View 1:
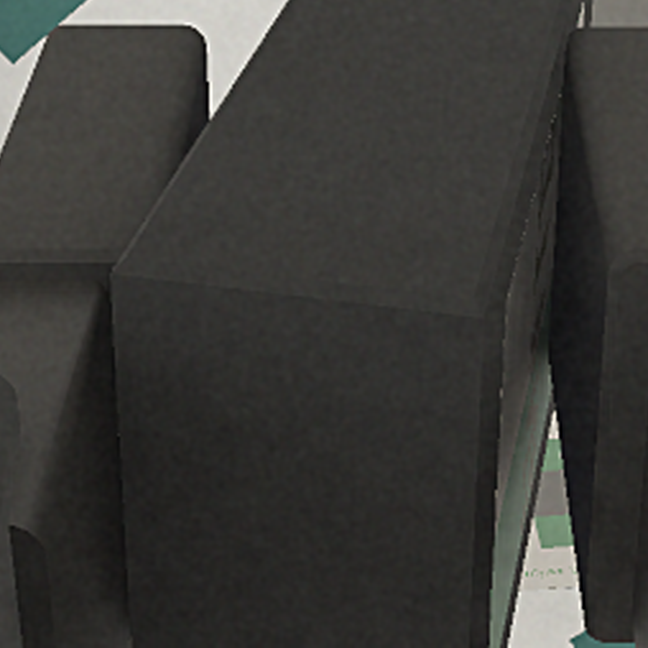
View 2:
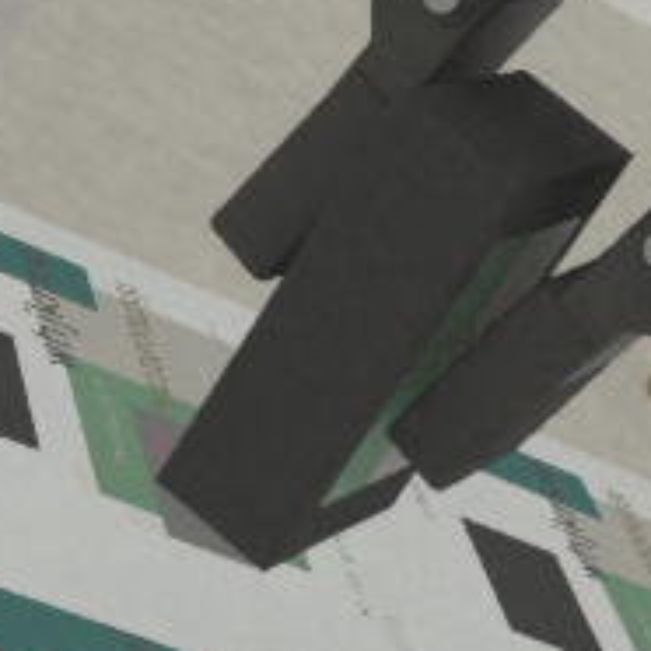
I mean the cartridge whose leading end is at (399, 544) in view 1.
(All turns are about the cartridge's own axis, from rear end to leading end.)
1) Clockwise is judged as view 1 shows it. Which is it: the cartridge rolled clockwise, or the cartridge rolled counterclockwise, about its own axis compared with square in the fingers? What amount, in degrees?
clockwise, 11°
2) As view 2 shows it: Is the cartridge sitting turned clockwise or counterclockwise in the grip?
counterclockwise
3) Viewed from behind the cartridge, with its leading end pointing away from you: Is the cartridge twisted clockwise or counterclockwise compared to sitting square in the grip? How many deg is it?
clockwise, 11°
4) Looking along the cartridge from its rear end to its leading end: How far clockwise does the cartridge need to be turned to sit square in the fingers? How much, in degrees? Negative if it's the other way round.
-11
